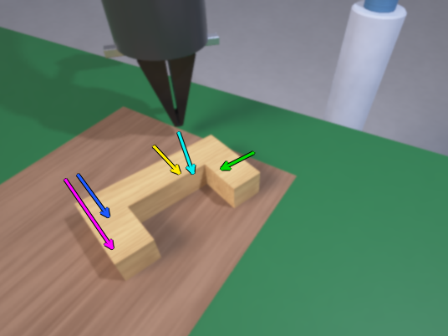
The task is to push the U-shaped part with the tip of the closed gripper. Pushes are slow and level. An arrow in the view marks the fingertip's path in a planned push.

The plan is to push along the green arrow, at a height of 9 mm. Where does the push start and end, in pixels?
From (253, 152) to (222, 168)

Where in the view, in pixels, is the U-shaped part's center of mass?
(170, 192)

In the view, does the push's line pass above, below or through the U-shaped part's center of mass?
Through it

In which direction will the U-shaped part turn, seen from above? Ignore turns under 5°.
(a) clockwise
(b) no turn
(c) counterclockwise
b
